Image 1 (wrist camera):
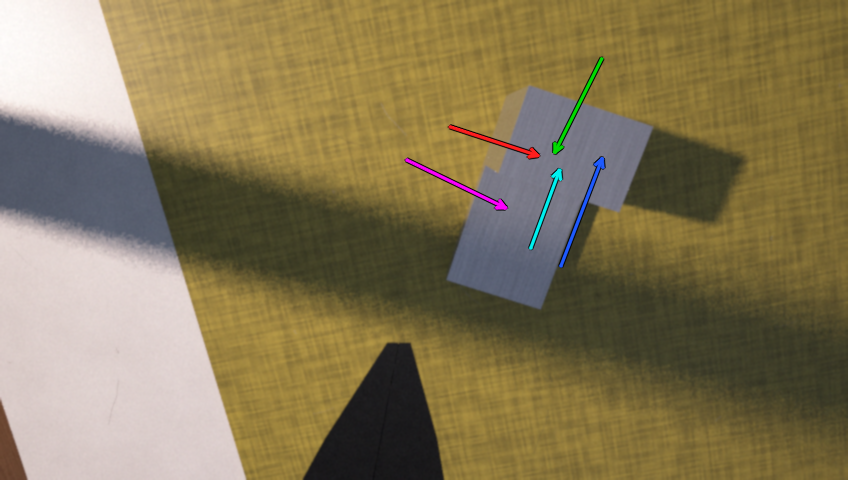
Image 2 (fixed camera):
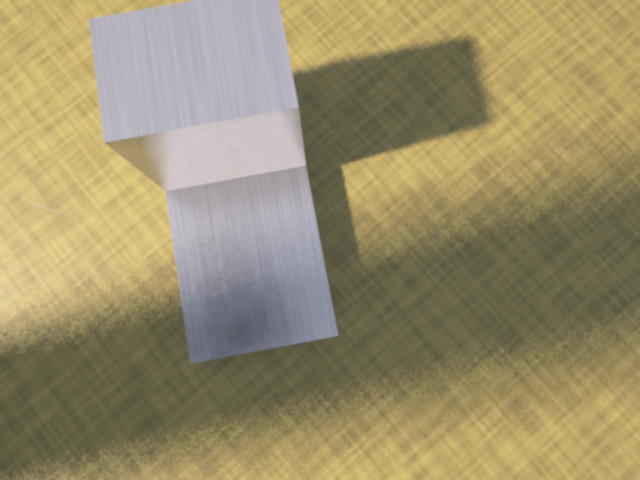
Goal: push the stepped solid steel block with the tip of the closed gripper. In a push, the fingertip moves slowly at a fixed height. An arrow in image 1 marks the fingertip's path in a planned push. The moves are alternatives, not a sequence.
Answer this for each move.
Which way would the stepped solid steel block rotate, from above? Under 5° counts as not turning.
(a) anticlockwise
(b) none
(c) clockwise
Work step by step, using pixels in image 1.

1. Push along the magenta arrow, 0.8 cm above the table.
Center of mass: (544, 172)
Path: (406, 159) to (505, 207)
Looking along the push, its line passes 2.7 cm right of the center of mass.
Pushing on the right turns it counterclockwise.
Answer: a

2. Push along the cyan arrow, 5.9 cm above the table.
Center of mass: (544, 172)
Path: (530, 248) to (559, 170)
The line of the push goes through the center of mass.
That leaves almost no lever to turn it.
Answer: b
